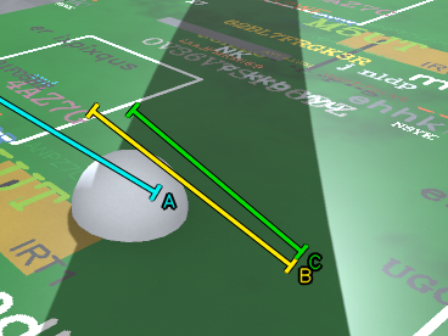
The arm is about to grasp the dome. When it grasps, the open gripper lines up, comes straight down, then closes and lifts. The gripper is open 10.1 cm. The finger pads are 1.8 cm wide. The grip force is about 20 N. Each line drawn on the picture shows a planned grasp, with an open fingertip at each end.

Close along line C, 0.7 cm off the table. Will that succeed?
No
